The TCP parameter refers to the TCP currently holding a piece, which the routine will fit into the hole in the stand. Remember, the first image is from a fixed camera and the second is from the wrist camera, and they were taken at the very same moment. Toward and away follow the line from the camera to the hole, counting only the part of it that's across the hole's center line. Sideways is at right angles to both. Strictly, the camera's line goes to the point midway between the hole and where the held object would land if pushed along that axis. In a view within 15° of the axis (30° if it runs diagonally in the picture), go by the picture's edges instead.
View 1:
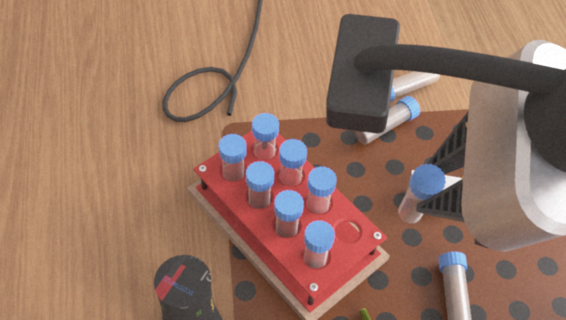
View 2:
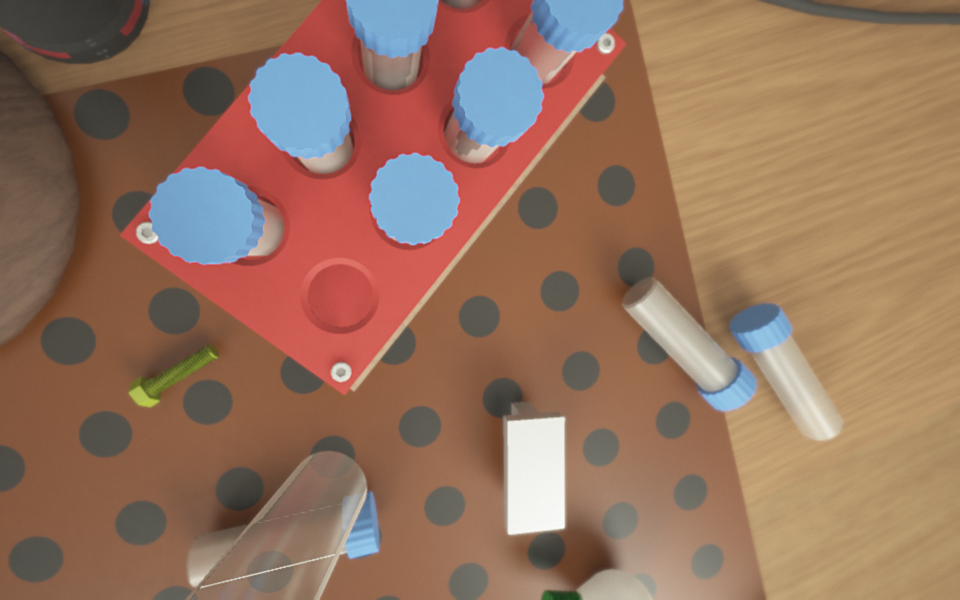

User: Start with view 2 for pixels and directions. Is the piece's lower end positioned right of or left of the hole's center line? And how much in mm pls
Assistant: right, 0.8 mm
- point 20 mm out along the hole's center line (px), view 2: x=333, y=302
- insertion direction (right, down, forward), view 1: [-0.04, 0.56, 0.83]
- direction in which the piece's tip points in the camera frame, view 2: [0.00, -0.08, 1.00]
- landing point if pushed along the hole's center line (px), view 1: x=399, y=239
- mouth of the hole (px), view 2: x=340, y=296
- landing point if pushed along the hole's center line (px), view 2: x=345, y=424
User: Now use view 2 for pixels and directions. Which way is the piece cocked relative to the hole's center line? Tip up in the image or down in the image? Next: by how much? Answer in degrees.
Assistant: 0°
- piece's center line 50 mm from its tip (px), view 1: x=424, y=187
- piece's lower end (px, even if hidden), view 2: x=330, y=485
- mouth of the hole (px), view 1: x=347, y=230
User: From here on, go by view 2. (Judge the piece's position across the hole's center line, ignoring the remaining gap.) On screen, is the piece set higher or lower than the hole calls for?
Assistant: lower
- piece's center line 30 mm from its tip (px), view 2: x=276, y=570
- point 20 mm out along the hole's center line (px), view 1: x=350, y=218
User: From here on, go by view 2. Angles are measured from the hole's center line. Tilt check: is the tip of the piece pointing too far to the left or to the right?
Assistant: right
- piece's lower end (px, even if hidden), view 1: x=409, y=212
